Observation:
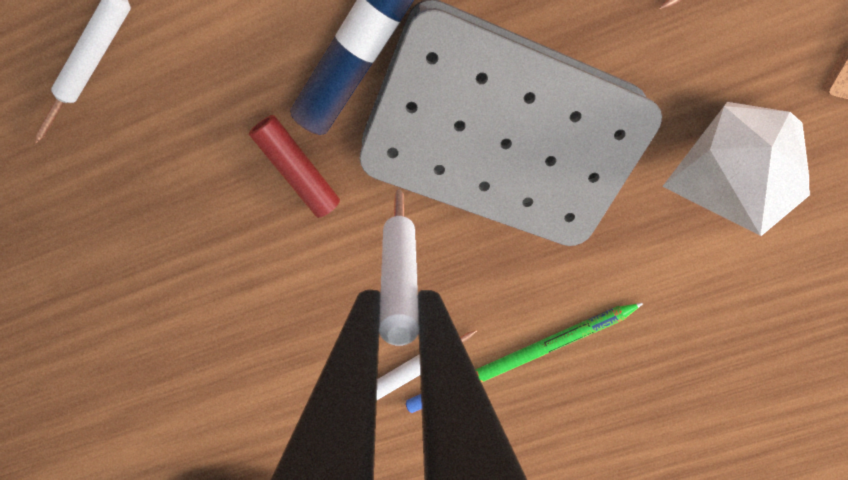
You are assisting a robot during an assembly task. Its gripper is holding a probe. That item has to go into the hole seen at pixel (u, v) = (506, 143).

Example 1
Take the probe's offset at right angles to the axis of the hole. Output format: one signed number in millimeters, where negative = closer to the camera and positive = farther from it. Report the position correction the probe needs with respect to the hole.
11
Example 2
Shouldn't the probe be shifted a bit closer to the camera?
No
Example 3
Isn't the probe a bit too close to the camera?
Yes
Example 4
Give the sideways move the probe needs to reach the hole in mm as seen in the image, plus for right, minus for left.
+41 mm
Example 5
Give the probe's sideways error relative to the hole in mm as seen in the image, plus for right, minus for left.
-41 mm
